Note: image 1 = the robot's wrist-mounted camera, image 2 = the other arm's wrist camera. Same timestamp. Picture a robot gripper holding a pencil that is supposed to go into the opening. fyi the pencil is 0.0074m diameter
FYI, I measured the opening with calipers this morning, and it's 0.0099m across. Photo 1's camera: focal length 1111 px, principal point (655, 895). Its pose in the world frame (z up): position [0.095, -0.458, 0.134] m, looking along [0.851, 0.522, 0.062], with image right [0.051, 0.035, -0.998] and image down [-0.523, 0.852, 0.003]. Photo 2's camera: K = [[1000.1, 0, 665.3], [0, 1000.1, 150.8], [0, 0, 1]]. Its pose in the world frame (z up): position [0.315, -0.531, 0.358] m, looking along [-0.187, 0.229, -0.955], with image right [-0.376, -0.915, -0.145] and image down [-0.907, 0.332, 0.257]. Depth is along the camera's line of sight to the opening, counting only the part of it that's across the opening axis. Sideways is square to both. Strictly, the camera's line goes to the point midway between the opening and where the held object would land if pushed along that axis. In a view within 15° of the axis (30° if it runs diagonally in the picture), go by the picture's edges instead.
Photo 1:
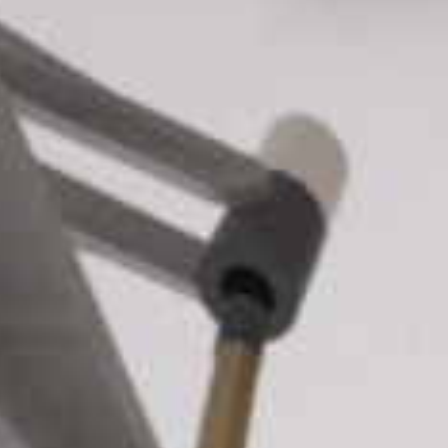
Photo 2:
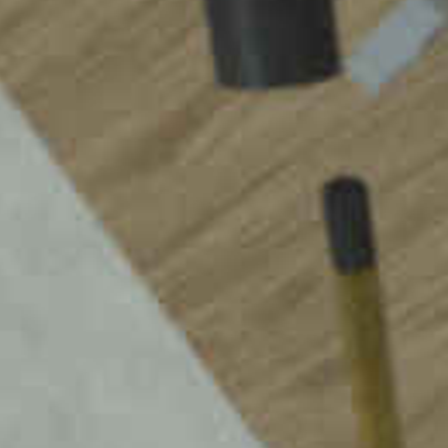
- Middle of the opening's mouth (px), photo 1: (247, 293)
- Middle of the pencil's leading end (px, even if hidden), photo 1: (245, 313)
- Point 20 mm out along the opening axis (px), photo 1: (221, 350)
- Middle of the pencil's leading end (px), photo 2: (342, 182)
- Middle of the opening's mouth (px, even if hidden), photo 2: (280, 76)
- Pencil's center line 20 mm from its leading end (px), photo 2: (358, 290)
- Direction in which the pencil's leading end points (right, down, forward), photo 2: [0.00, -0.92, -0.40]
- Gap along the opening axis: 18.5 mm
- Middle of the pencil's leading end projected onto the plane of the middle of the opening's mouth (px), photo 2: (329, 69)
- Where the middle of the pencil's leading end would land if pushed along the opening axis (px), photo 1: (268, 262)

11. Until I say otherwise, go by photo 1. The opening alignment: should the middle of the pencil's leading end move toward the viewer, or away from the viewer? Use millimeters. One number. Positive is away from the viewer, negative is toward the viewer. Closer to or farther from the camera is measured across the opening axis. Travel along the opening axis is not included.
7.5

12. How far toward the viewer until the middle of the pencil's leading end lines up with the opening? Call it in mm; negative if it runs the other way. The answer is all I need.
-7.5
